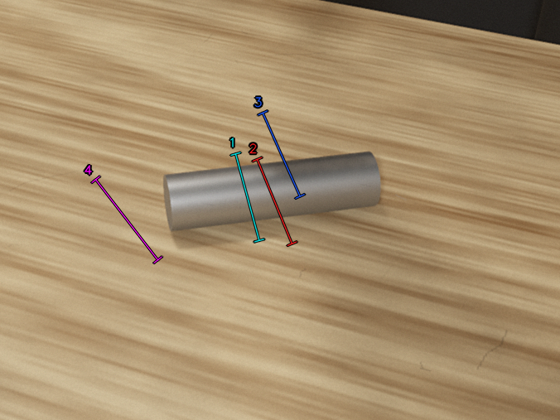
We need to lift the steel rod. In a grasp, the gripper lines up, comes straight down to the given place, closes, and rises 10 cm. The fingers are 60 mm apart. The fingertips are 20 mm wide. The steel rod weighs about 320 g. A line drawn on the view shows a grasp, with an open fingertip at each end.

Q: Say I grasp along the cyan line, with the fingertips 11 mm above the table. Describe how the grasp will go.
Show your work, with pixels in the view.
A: Open fingertips: (235, 153) and (259, 240)
Way in: clear.
The fingers overlap it by 13 mm from their tips.
Width at the pads: 24 mm
Once gripped, the pads press on it head-on.
Weight: about 320 g
Center of mass: (271, 190), 11 mm horizontally from the middle of where it's gripped
The pads can hold that.
Answer: It's held firmly, and lifts cleanly.
